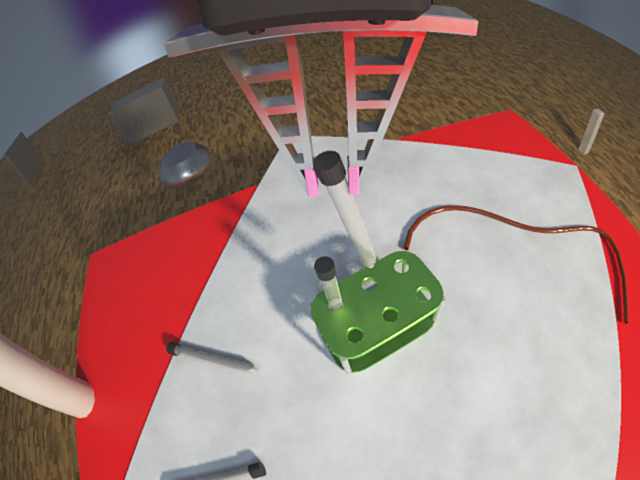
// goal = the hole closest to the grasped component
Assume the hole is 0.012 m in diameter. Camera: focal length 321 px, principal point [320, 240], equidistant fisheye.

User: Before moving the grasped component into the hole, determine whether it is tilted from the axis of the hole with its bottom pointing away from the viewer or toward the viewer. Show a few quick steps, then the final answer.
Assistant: Bottom at [371, 266]
50 mm back along its center line: [353, 224]
If it were straight, that would be at [367, 218]
The difference has a component of 4.0 px toward the viewer
At about 1.4 px/mm, that's 4.0 / 1.4 = 2.9 mm
Its rear end leans asin(2.9 / 50) = 3° that way, so its bottom points away from the viewer
=> Away
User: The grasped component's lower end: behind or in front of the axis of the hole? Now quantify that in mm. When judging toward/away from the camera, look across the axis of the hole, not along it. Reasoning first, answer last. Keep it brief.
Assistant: Bottom at [371, 266], hole at [369, 284]
Gap along the axis ≈ 34.7 mm
Pushed straight in, it lands at [372, 290]
Its miss has a component of 6.2 px toward the viewer
Scale that way ≈ 1.14 px/mm
Offset = 6.2 / 1.14 = 5.4 mm
=> In front, 5.4 mm
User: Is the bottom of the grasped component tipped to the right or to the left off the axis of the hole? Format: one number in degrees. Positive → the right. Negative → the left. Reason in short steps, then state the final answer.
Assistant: Bottom at [371, 266]
50 mm back along its center line: [353, 224]
If it were straight, that would be at [367, 218]
The difference has a component of 14.1 px to the left
At about 1.83 px/mm, that's 14.1 / 1.83 = 7.7 mm
Its rear end leans asin(7.7 / 50) = 9° that way, so its bottom points to the right
=> +9
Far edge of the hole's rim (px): [369, 277]
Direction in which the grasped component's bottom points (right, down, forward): [0.32, 0.53, 0.79]
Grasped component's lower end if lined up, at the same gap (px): [367, 260]
